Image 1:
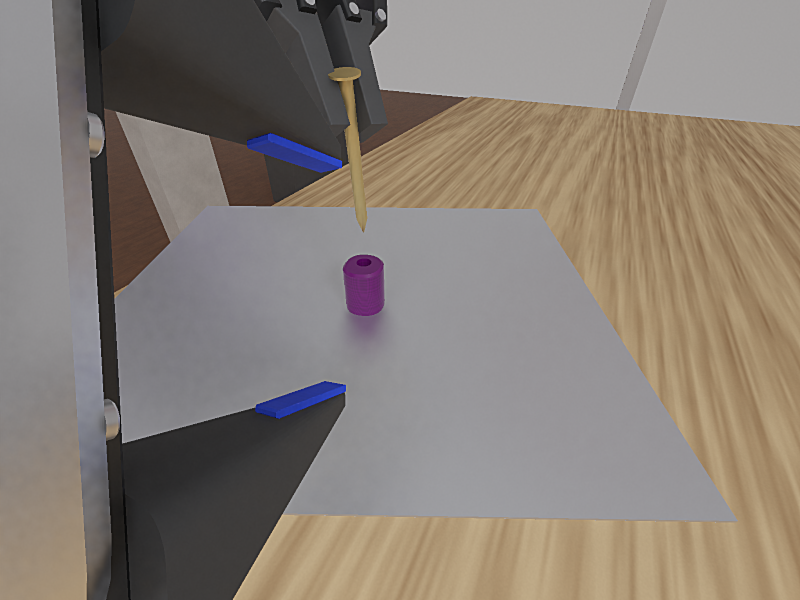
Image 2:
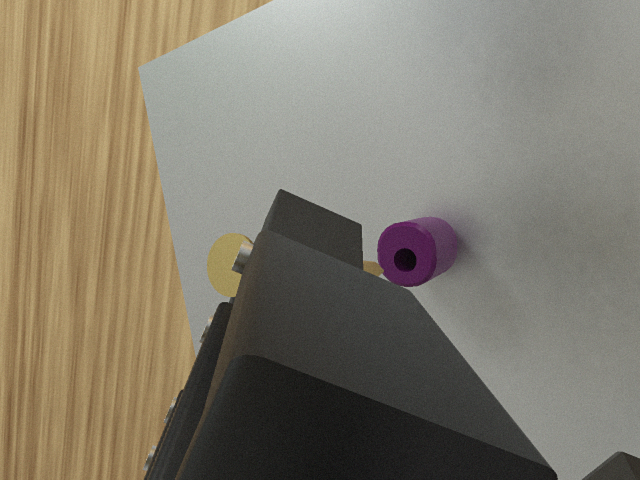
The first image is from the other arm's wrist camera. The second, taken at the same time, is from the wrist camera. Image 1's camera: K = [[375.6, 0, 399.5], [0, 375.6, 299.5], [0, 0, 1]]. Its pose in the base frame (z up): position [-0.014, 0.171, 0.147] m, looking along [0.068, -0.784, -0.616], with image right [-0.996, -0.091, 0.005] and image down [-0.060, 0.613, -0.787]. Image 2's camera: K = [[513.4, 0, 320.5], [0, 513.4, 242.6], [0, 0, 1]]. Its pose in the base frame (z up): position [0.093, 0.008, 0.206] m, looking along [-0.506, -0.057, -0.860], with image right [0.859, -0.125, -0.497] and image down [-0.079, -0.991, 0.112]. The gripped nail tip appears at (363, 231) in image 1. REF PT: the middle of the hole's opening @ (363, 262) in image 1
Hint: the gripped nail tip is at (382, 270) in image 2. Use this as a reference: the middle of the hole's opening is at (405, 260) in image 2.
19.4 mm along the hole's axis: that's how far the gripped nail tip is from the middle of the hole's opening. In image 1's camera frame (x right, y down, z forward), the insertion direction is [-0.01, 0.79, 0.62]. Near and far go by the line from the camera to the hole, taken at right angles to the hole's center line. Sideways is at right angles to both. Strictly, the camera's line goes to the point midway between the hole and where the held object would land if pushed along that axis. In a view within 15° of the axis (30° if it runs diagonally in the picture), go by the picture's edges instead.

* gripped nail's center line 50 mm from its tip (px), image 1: (352, 143)
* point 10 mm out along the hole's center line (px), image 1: (362, 247)
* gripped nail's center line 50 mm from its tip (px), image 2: (304, 267)
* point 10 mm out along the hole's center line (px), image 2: (394, 264)
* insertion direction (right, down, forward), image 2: [0.50, -0.11, 0.86]
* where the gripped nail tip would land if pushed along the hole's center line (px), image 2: (403, 262)
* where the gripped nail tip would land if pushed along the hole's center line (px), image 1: (365, 261)
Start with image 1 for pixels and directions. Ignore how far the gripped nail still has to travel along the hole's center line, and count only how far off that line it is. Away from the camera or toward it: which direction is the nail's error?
Away from the camera.
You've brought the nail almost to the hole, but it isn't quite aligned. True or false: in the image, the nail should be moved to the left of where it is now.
True
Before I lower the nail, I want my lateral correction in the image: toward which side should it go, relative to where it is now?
The left.
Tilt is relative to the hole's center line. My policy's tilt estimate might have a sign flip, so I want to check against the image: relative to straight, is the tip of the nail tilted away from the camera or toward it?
The tip is tilted away from the camera.
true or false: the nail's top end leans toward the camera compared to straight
true
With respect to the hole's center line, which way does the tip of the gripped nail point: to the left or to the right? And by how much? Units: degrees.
right, 3 deg
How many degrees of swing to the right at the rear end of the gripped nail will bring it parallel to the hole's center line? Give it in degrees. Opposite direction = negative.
3
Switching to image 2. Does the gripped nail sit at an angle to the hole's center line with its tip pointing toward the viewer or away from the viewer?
away
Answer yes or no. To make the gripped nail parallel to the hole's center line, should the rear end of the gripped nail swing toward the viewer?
no
